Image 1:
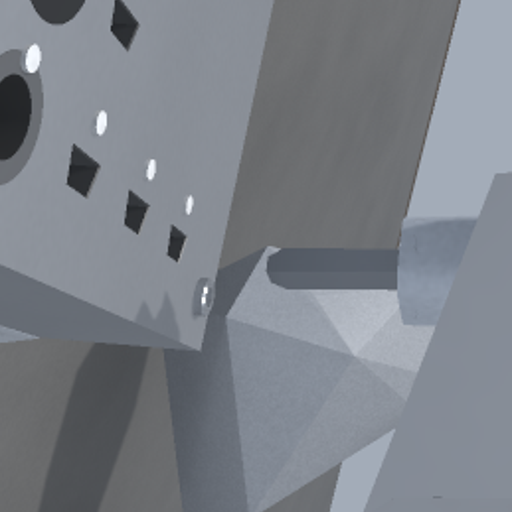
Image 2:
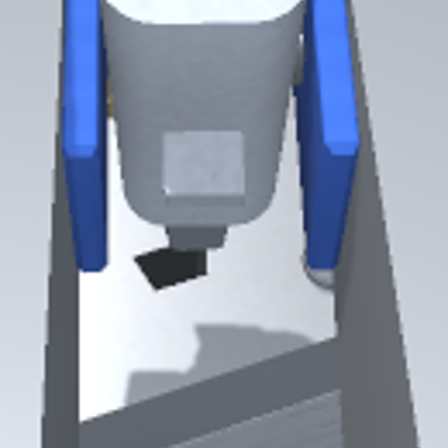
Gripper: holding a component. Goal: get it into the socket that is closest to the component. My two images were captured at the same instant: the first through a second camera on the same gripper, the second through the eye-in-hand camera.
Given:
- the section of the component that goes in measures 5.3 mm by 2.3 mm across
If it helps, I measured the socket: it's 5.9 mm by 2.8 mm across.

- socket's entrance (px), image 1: (176, 244)
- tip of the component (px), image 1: (269, 270)
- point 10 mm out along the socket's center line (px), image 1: (270, 253)
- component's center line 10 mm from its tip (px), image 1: (364, 271)
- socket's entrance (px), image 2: (174, 264)
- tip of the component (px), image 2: (196, 240)
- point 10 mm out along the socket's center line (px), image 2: (184, 220)
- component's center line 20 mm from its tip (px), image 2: (198, 121)
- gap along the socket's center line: 10.2 mm
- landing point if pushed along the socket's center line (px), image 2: (186, 284)
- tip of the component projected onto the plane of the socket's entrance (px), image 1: (173, 262)

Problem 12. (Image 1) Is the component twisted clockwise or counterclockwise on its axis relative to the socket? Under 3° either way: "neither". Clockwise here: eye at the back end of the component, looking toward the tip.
clockwise

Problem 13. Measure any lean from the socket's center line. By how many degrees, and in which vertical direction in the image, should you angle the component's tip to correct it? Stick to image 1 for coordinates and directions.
5° up

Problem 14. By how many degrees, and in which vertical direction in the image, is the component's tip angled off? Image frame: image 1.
5° down

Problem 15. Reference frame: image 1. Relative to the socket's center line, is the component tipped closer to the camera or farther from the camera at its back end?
closer

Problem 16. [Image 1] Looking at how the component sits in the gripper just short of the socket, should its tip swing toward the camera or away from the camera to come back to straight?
Its tip should swing 2° toward the camera.

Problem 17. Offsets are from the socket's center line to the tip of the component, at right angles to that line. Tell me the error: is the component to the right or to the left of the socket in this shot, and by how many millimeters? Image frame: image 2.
To the right, 1.2 millimeters

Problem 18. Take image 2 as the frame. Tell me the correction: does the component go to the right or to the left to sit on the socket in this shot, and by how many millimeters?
To the left, 1.2 millimeters

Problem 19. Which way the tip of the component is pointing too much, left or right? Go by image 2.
It points too much to the right.

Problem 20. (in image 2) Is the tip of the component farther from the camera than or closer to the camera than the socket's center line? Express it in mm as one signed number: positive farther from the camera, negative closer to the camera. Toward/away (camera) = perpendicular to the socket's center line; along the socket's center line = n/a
-1.3

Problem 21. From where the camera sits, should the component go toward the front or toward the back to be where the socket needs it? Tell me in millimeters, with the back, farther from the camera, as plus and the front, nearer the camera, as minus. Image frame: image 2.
+1.3 mm
